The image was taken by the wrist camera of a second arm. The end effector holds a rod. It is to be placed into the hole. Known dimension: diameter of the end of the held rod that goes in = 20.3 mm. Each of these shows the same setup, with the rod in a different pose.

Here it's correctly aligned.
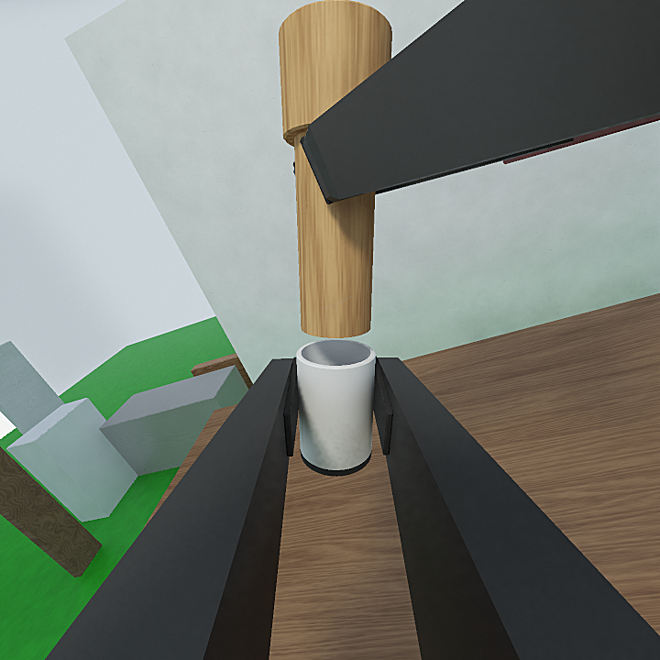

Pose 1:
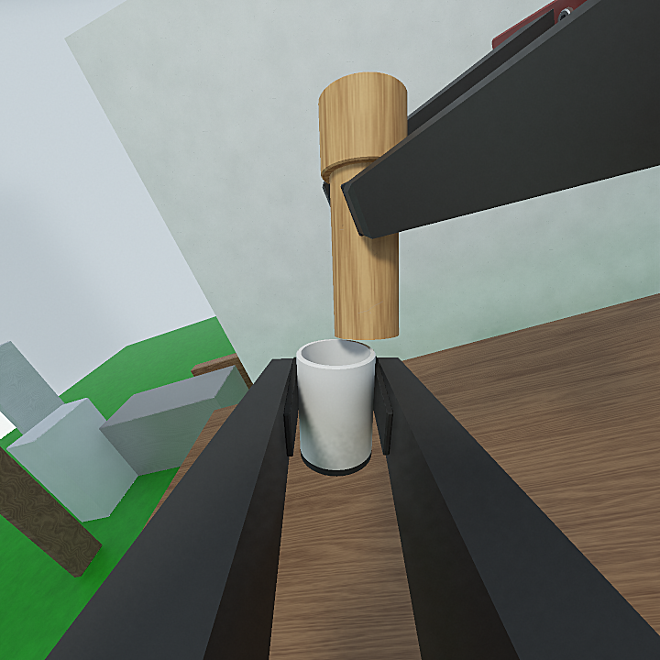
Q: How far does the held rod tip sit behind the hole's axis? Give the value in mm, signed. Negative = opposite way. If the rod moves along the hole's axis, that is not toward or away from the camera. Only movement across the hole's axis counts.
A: 8.0
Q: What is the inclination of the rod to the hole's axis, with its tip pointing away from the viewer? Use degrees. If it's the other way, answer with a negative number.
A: -10
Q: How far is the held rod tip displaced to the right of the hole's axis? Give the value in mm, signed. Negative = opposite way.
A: 9.4
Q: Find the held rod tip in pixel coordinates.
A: [366, 334]
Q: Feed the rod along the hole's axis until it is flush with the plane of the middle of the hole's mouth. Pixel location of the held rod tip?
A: [366, 343]
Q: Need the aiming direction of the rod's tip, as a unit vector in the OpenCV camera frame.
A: [0.03, 0.99, 0.13]
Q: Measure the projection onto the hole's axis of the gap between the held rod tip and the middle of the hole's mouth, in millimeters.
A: 2.8

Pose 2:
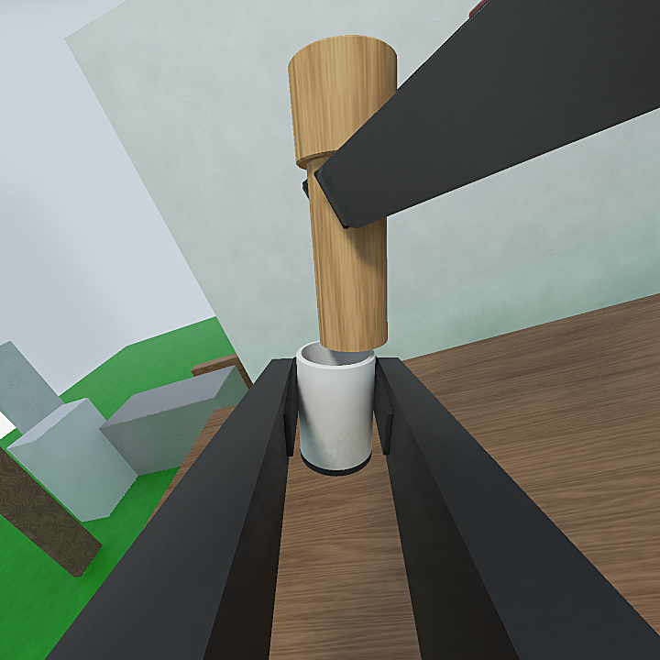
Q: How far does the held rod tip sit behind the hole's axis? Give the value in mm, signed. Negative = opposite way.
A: 2.3
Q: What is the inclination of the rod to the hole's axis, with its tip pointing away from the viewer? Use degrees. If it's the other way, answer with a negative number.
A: 1
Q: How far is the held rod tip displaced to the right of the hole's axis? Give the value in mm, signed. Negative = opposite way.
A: 5.3
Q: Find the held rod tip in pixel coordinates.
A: [353, 339]
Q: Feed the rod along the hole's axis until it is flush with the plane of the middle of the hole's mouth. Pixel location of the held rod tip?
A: [353, 349]
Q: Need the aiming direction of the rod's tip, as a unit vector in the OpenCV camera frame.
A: [0.06, 0.95, 0.31]
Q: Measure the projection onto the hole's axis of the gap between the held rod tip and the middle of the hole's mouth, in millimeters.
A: 3.1

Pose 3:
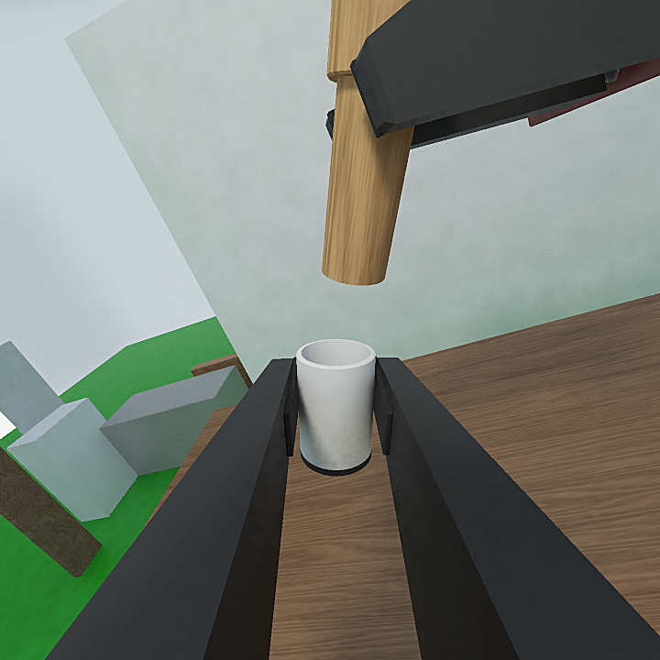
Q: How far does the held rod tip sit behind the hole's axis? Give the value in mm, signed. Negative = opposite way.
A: 13.8
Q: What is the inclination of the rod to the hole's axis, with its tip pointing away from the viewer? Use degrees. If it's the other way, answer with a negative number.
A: 14
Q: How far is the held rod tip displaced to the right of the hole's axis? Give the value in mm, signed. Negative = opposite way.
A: 5.3
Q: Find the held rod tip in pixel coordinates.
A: [353, 272]
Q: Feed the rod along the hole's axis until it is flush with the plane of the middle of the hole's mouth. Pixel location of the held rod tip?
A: [352, 336]
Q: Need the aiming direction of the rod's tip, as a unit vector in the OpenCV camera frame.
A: [-0.09, 0.85, 0.52]
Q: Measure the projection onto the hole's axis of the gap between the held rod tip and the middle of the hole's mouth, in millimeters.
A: 21.7

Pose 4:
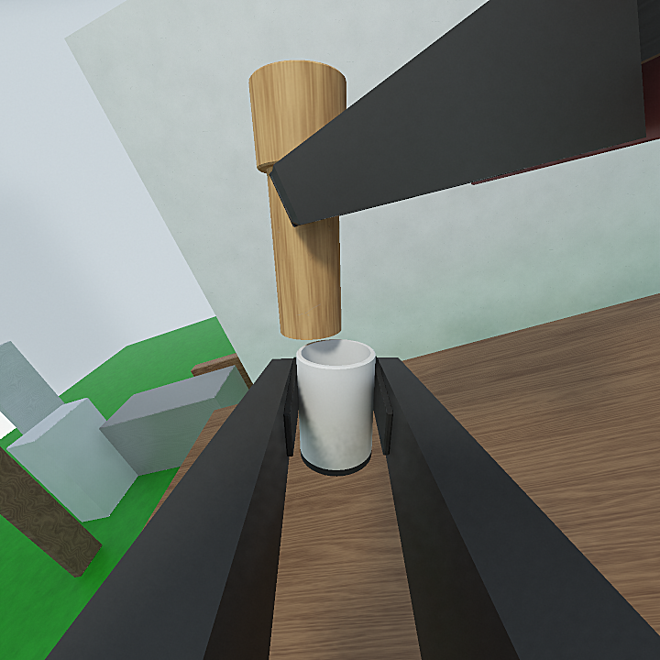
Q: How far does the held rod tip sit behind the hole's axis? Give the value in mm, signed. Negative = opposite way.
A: 12.5
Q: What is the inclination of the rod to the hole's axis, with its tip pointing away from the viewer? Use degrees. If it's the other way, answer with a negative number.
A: 1
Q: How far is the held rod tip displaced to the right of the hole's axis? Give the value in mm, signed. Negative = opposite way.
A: -7.6
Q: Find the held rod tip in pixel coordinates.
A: [311, 329]
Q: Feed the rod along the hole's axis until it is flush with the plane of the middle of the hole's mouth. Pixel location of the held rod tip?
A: [311, 338]
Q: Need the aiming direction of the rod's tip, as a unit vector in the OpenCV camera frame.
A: [0.03, 0.95, 0.32]
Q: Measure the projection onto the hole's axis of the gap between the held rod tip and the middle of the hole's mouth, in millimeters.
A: 3.2

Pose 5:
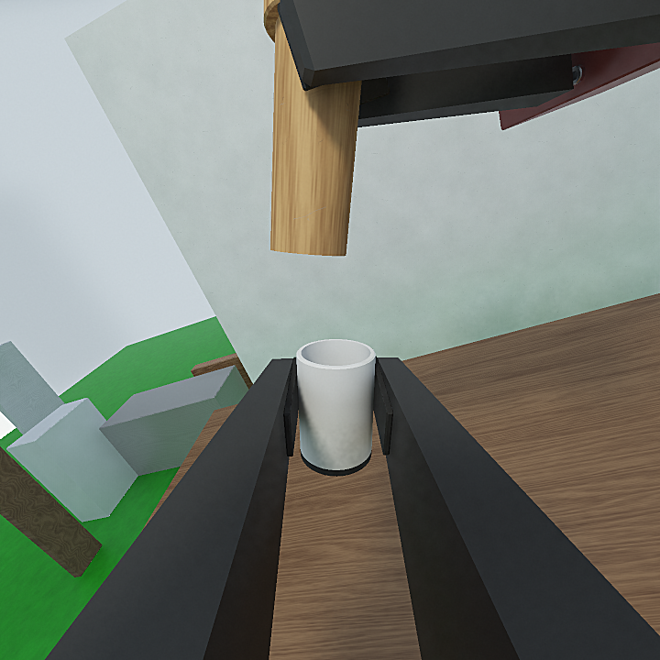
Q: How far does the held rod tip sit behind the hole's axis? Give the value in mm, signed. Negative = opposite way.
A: -0.7
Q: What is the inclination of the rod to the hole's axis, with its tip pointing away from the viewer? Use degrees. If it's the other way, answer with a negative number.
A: -1
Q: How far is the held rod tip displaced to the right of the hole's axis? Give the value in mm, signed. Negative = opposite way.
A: -7.3
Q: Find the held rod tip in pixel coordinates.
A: [308, 252]
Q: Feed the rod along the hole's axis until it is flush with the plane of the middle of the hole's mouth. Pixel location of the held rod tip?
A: [311, 352]
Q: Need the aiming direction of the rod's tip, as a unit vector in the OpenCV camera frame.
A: [-0.08, 0.96, 0.28]
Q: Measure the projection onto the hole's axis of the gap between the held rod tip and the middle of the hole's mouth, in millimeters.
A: 29.0

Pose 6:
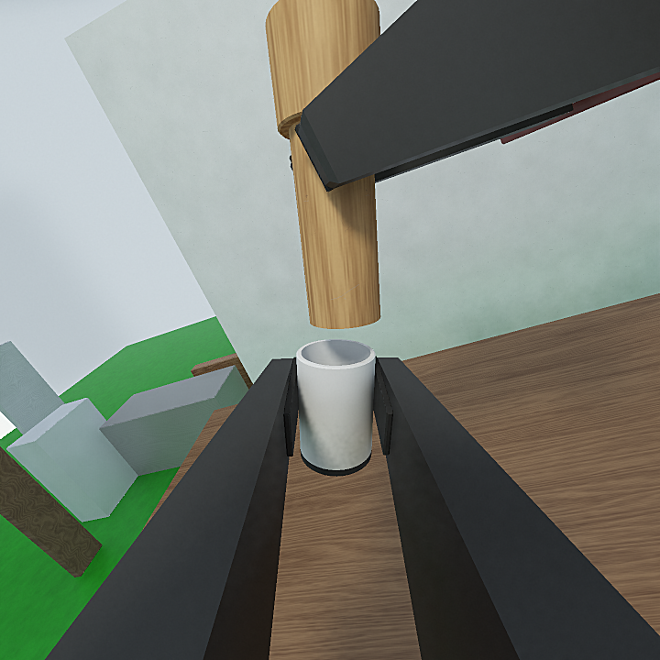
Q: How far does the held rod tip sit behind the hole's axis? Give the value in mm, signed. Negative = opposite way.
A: -0.6
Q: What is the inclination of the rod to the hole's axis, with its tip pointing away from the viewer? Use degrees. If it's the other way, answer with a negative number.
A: -1
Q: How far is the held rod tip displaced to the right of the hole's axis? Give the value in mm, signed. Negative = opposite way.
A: 2.7
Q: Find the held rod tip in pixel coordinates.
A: [344, 318]
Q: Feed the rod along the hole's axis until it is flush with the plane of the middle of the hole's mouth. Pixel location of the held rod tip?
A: [344, 352]
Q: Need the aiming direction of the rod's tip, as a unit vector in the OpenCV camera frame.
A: [0.09, 0.95, 0.29]
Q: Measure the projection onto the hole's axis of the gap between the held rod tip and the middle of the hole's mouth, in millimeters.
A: 10.4

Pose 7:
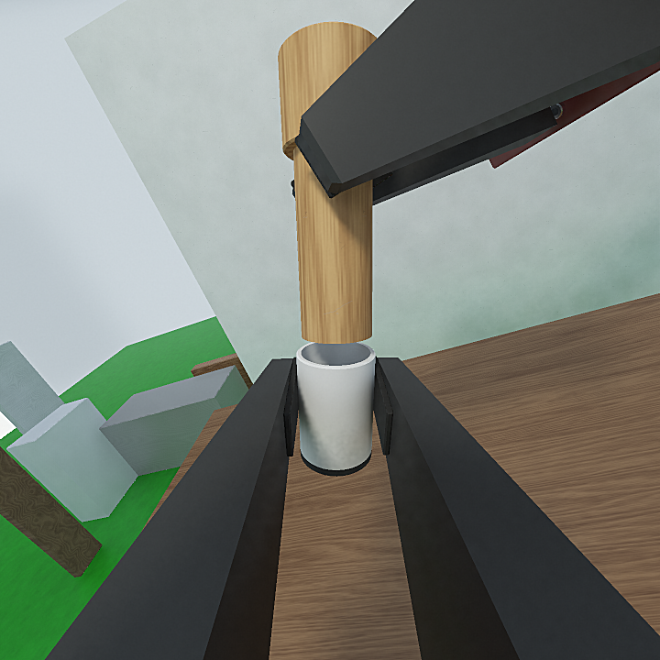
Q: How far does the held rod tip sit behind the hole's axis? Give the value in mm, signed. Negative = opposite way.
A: -1.7
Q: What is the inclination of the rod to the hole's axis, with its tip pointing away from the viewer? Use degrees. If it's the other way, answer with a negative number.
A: -5
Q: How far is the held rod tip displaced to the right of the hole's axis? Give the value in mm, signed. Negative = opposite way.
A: 0.3
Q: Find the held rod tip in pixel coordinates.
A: [336, 334]
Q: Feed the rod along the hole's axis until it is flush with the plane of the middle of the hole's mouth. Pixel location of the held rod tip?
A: [336, 353]
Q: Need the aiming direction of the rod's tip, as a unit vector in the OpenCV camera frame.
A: [0.03, 0.98, 0.21]
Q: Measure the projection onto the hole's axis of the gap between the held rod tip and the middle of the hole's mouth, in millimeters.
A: 5.8
